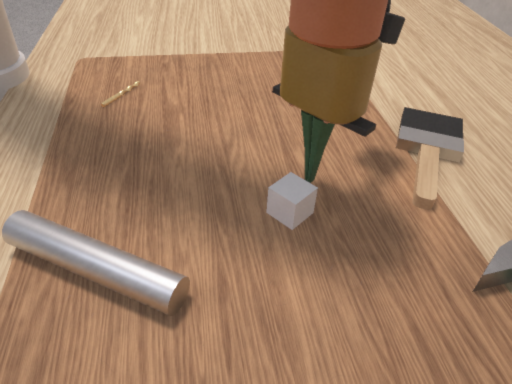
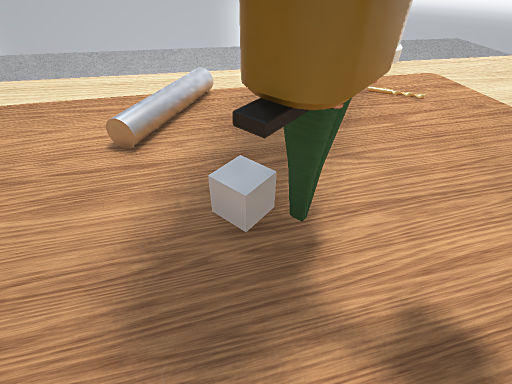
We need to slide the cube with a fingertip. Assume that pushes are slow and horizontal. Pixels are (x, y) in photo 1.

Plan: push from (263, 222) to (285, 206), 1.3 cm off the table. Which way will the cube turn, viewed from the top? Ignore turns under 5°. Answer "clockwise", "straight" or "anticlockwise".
straight
